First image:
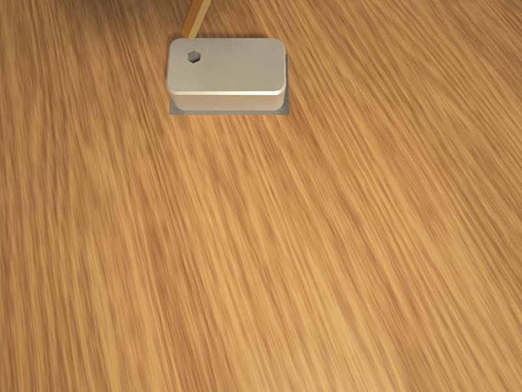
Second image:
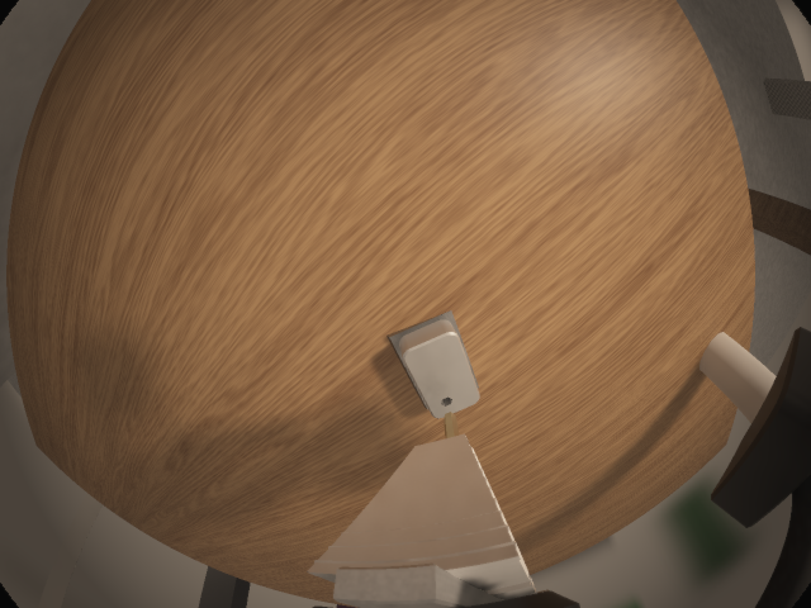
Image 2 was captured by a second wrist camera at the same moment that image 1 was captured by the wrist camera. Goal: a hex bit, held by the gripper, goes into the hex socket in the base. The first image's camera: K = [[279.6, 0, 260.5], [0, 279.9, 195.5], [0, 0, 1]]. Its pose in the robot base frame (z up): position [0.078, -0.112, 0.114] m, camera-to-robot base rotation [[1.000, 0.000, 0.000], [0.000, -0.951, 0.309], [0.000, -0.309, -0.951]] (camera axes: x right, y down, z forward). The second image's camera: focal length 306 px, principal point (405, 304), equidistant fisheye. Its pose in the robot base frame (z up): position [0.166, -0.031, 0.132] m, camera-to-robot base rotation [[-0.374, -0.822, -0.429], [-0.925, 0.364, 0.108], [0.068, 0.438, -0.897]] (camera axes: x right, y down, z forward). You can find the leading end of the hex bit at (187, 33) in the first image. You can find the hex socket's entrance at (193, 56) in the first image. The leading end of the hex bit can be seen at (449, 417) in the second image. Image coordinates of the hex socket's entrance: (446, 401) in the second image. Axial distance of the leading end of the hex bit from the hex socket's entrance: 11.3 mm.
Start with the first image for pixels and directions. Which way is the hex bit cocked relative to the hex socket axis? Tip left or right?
Left
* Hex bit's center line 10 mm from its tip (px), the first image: (195, 14)
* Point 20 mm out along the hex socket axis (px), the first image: (181, 18)
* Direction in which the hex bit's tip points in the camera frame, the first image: [-0.50, 0.23, 0.83]
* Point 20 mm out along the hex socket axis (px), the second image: (456, 428)
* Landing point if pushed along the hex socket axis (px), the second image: (444, 402)
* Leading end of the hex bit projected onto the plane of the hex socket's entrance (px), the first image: (194, 54)

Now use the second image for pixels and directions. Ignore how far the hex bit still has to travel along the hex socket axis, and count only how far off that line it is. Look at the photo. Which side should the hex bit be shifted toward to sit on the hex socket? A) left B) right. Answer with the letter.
B

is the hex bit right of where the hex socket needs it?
no
